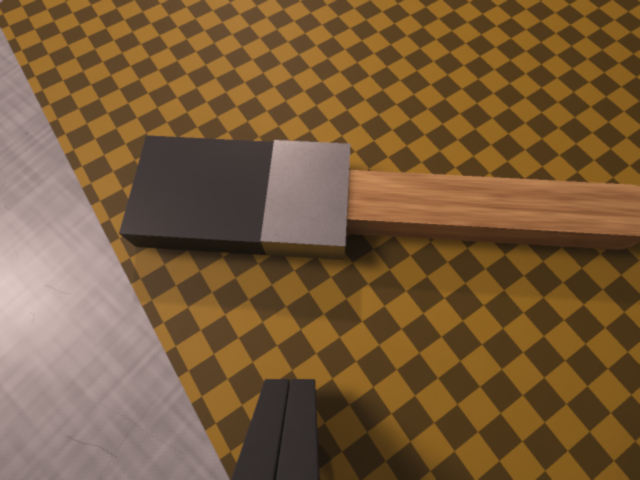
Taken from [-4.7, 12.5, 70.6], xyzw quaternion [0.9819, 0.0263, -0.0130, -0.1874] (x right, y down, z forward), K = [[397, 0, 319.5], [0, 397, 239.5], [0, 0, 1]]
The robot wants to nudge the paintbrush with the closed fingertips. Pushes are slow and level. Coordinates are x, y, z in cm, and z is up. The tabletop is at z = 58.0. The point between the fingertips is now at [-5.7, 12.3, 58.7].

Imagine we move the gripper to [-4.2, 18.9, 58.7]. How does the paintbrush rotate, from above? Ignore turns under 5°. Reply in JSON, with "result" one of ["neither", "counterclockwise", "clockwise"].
{"result": "neither"}

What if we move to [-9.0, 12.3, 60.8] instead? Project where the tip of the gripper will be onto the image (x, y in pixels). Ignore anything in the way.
[141, 395]
